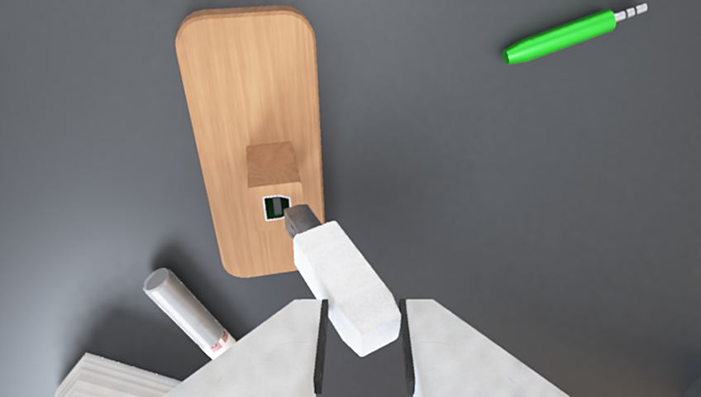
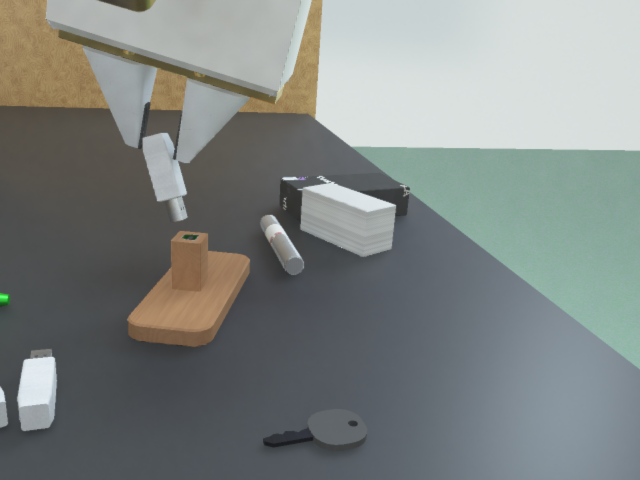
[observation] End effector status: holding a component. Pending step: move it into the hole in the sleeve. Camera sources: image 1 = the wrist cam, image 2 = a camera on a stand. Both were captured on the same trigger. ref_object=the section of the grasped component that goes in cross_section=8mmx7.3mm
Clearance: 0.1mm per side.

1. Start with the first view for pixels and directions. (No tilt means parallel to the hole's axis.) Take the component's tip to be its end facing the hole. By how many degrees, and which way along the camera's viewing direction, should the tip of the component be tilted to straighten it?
10° away from the camera
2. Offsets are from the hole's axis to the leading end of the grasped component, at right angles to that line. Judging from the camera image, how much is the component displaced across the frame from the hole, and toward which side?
5.0 mm toward the right
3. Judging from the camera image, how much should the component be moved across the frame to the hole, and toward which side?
5.0 mm toward the left
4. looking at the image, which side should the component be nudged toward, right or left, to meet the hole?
left
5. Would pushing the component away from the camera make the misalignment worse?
No
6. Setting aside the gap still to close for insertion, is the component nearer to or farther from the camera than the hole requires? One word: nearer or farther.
nearer
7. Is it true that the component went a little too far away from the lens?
No
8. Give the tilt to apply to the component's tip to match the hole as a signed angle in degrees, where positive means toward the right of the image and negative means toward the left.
+18°
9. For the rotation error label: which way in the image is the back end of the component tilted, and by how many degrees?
Right, 18°
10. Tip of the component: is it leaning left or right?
Left.
